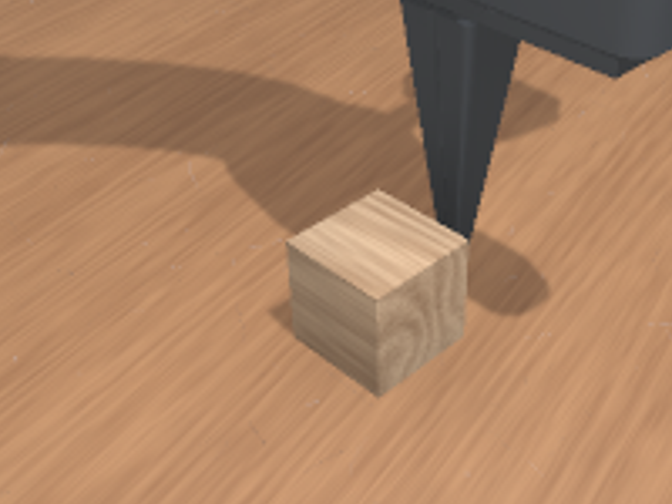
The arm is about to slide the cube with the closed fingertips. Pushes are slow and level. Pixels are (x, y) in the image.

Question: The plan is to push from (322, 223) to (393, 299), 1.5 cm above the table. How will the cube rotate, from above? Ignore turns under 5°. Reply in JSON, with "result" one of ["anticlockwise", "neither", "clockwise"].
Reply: {"result": "clockwise"}
